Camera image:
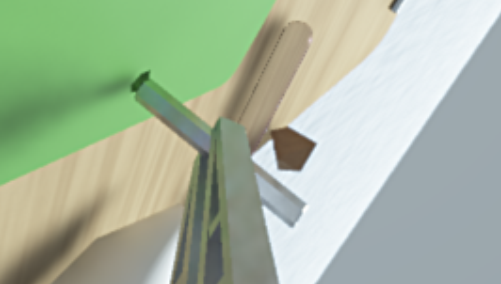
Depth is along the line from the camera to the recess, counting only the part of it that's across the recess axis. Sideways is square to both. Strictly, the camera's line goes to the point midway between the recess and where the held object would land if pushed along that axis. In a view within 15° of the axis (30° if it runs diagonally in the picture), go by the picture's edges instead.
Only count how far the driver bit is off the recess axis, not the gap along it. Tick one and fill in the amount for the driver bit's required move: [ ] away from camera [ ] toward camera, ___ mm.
Away from camera, 2.1 mm

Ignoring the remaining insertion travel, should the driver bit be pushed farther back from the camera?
Yes.

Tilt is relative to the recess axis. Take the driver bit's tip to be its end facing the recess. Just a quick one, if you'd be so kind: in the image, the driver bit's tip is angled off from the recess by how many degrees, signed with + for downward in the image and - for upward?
+3°

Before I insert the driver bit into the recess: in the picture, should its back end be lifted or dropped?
Dropped

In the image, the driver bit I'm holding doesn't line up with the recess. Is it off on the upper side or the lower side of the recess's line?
lower

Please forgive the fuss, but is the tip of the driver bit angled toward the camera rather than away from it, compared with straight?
Yes

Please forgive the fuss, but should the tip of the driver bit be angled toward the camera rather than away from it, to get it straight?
No

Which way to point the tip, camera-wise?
Away from the camera.
